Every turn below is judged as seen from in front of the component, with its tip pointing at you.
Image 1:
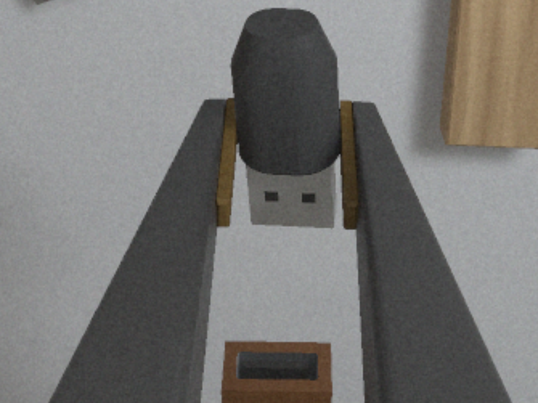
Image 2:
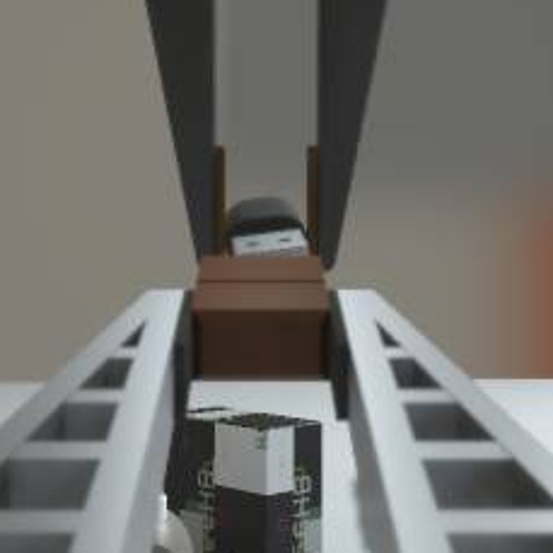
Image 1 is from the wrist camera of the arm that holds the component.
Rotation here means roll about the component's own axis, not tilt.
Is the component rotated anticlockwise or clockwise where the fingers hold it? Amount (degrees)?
anticlockwise, 7°
